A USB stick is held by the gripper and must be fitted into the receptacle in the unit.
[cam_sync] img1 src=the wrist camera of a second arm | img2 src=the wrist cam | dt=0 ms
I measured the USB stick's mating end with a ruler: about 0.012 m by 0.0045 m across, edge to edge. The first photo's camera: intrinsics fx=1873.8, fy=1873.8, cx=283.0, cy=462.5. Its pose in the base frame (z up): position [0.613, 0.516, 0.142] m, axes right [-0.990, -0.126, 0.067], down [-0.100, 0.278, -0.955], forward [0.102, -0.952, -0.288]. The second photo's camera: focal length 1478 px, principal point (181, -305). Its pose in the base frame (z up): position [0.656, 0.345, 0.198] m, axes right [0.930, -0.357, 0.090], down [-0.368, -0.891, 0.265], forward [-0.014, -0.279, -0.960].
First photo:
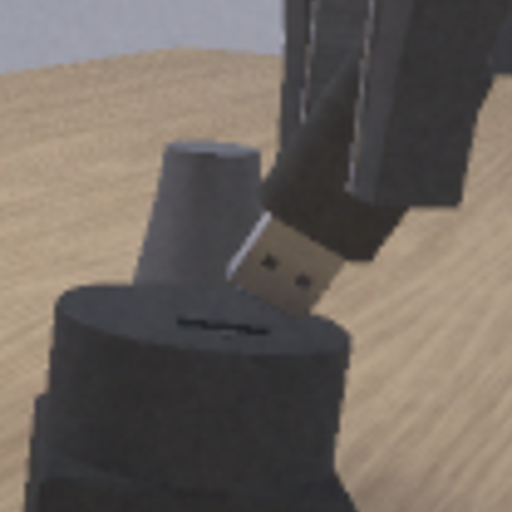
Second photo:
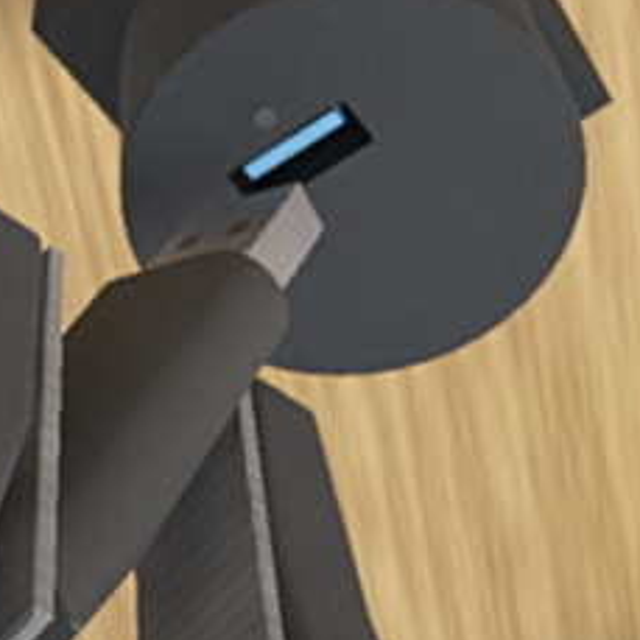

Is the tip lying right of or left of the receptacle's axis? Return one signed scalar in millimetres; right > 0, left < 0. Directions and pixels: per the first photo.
5.0
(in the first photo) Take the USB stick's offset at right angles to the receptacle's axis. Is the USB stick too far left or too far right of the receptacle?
right
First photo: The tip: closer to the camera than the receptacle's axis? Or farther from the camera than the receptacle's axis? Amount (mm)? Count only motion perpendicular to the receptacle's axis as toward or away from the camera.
farther, 0.3 mm
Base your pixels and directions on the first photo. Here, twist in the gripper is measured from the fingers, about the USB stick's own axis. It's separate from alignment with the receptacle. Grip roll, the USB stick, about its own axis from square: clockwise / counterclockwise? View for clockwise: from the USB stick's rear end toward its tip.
clockwise
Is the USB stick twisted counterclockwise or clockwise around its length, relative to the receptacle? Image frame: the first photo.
clockwise
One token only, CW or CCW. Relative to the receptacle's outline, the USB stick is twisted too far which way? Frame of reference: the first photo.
CW
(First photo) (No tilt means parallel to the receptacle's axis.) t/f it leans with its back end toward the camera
true
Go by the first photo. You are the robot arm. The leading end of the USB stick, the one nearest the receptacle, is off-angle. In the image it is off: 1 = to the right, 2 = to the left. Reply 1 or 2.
2
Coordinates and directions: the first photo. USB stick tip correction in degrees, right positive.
24.6
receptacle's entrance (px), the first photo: (223, 327)
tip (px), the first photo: (264, 295)
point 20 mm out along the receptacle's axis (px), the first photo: (243, 181)
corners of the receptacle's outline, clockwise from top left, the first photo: (176, 317), (266, 327), (271, 336), (179, 326)
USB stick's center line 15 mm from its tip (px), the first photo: (324, 210)
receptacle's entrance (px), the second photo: (300, 157)
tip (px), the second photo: (255, 220)
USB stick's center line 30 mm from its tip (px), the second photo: (72, 468)
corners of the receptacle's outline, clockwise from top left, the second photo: (224, 175), (343, 99), (376, 140), (258, 214)
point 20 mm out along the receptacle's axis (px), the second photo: (328, 320)
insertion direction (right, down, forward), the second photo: [-0.03, -0.31, 0.95]
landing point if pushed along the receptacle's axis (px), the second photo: (251, 183)
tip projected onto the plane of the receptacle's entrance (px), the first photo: (259, 331)
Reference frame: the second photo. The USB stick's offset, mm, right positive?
-4.6 mm
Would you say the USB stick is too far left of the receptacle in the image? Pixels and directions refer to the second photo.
Yes
